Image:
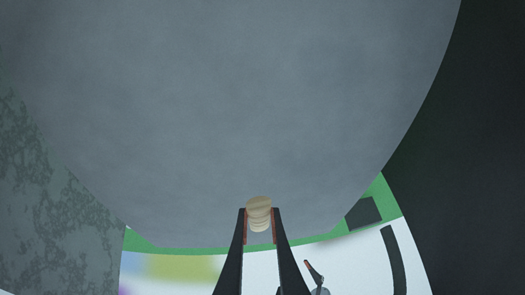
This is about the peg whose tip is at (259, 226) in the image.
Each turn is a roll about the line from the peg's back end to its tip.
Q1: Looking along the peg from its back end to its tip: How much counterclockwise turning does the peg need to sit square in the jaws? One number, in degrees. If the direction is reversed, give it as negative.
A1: -13
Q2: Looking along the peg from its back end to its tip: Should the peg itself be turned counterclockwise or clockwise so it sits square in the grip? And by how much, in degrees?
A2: clockwise, 13°
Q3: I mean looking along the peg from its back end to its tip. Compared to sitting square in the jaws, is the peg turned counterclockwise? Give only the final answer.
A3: yes
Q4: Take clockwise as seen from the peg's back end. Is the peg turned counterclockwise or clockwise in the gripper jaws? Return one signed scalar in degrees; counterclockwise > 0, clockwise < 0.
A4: 13
